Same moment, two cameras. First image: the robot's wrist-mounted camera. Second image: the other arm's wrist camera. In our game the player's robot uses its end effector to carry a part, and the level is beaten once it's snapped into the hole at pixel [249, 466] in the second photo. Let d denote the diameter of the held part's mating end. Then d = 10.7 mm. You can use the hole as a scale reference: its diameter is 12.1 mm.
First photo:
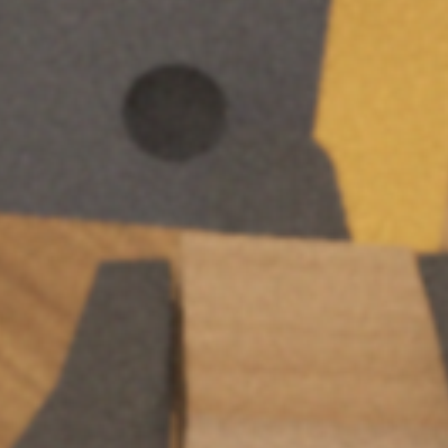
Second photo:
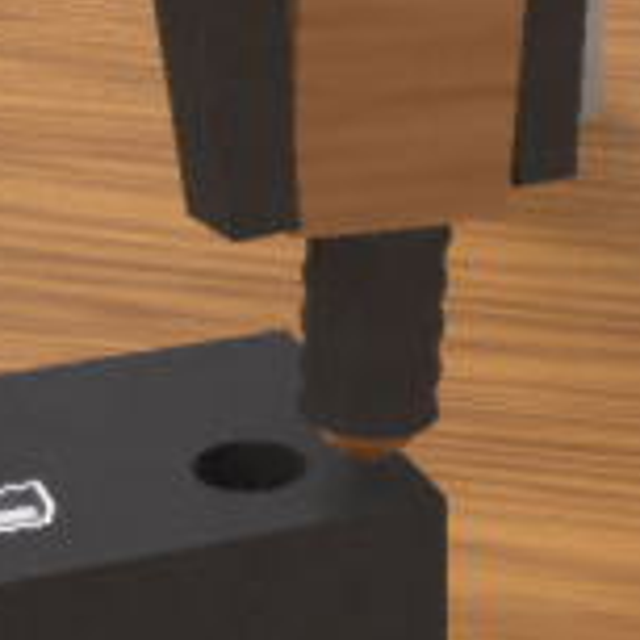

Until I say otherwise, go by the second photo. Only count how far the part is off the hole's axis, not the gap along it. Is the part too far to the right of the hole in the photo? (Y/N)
Y
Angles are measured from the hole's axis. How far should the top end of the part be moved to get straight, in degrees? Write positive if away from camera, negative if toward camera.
+2°
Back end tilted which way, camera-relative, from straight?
Toward the camera.
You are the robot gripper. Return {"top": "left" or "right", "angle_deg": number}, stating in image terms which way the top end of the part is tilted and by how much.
{"top": "right", "angle_deg": 3}
